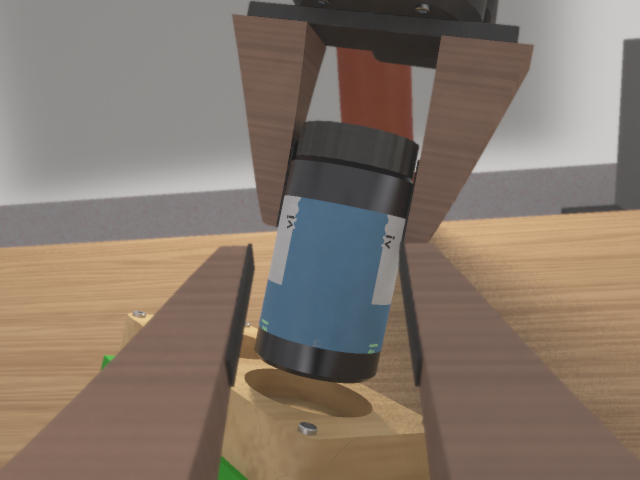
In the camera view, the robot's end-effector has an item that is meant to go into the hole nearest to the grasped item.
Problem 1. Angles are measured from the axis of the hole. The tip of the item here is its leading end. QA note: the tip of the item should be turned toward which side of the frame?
Left
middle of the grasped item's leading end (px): [314, 364]
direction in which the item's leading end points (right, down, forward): [-0.20, 0.98, 0.02]
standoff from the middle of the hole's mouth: 10.1 mm
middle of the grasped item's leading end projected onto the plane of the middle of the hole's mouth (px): [307, 391]
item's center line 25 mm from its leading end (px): [327, 297]
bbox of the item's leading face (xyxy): [258, 348, 369, 383]
